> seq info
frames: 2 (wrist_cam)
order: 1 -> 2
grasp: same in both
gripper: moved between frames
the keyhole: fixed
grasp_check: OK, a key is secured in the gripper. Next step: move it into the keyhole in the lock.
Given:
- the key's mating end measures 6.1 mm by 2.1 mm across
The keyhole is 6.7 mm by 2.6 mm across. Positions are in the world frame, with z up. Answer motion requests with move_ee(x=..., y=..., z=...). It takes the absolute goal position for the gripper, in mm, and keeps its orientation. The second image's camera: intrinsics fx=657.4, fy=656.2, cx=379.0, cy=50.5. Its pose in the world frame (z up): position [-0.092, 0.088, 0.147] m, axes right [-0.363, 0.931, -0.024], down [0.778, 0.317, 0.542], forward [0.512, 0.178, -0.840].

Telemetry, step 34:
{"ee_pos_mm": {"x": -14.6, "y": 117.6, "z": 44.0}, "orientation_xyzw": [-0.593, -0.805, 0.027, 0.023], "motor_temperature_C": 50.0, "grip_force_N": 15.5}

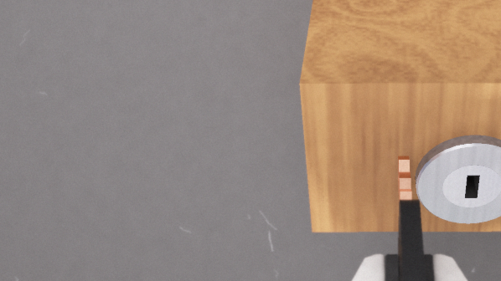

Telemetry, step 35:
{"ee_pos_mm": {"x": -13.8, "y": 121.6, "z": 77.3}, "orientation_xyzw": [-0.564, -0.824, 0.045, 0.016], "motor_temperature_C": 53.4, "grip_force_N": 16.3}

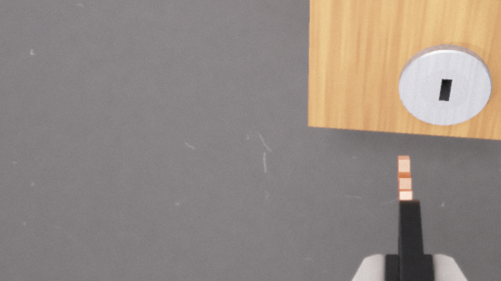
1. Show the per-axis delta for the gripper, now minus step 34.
{"x": 0.8, "y": 4.0, "z": 33.3}
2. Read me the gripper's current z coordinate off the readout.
77.3
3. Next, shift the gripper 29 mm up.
move_ee(x=-13.8, y=121.6, z=106.3)
